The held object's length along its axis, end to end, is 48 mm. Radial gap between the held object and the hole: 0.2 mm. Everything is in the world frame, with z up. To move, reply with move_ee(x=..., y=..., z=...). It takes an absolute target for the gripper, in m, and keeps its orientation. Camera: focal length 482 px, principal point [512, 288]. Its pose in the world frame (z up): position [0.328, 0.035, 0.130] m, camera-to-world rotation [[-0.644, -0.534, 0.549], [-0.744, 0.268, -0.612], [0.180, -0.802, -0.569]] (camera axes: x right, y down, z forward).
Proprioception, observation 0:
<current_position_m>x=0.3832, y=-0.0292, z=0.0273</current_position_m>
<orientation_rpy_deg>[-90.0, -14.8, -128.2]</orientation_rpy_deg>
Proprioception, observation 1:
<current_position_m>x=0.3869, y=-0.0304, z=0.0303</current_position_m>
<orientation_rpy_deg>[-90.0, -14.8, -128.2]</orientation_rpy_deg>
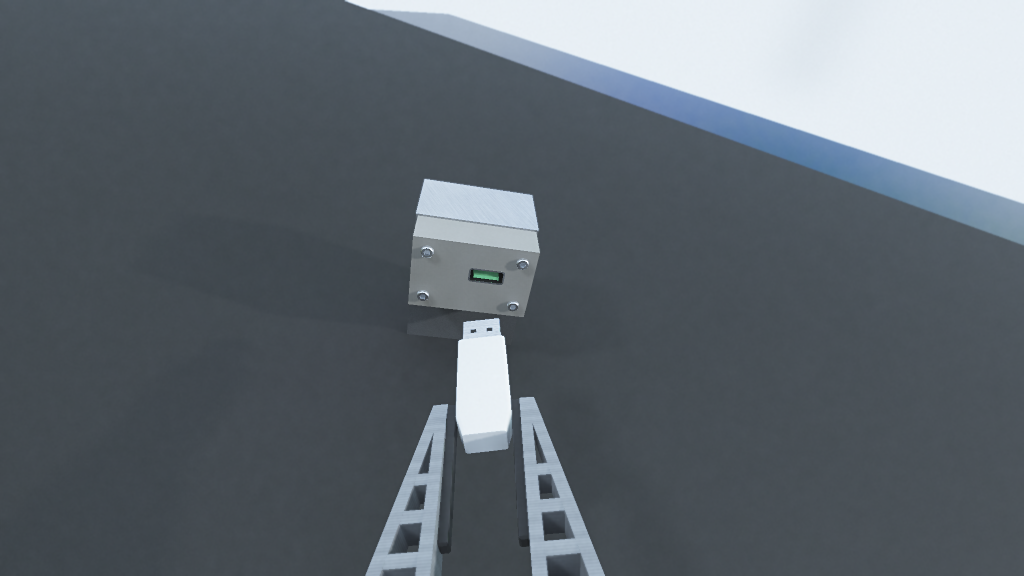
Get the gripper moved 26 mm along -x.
move_ee(x=0.3609, y=-0.0304, z=0.0303)
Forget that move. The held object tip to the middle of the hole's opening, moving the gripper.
move_ee(x=0.4083, y=-0.0493, z=0.0305)
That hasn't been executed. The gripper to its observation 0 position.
move_ee(x=0.3832, y=-0.0292, z=0.0273)
